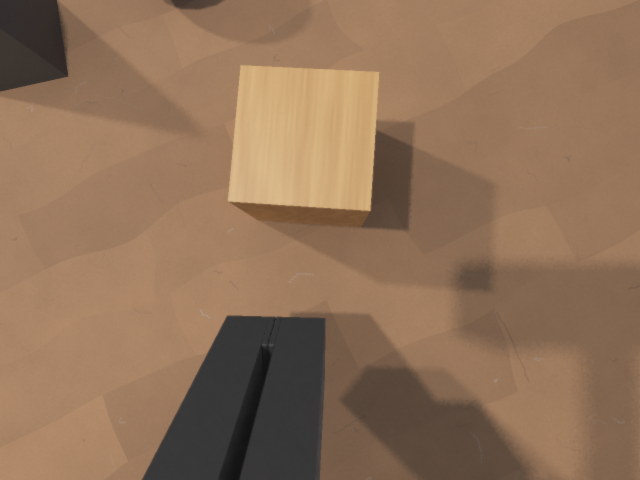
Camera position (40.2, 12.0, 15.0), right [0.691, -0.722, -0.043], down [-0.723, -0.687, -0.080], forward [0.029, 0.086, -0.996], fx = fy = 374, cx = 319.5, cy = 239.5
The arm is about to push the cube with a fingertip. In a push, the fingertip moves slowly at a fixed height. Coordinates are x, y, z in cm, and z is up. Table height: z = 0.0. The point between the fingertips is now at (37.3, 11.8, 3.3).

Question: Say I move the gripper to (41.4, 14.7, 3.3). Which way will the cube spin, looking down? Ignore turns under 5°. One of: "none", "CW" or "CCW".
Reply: none
